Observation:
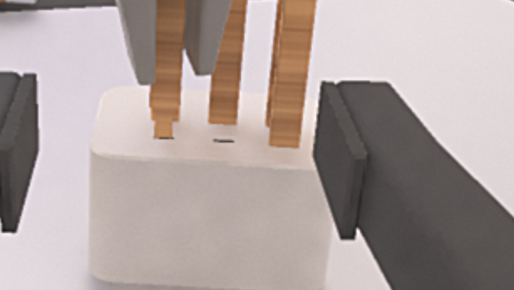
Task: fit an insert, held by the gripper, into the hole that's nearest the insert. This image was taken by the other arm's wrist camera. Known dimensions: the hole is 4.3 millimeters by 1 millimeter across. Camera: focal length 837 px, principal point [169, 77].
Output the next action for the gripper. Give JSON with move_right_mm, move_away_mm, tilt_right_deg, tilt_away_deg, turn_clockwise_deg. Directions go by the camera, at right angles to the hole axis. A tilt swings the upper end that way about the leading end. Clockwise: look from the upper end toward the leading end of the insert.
{"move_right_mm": 0.2, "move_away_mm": -0.1, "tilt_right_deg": 0, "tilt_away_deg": 0, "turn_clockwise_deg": 0}
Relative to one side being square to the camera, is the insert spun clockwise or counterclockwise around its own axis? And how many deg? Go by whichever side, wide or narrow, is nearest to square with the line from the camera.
Can't tell exactly from this view: somewhere between 9° clockwise and 35° counterclockwise. A closer look or another angle would help.
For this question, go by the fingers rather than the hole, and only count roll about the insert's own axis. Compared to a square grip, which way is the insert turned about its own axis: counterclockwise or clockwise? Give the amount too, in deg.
Unclear from this view: somewhere between 36° clockwise and 8° counterclockwise. I'd look again from closer, or from another side.
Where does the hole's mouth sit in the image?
[163, 137]
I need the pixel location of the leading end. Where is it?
[162, 136]
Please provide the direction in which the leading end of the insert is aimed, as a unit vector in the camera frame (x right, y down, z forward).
[-0.05, 0.93, 0.37]
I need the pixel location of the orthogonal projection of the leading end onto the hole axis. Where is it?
[163, 137]
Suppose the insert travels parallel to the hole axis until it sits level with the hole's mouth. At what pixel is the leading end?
[162, 137]
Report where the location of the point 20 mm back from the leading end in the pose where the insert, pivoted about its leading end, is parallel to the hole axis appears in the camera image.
[167, 50]
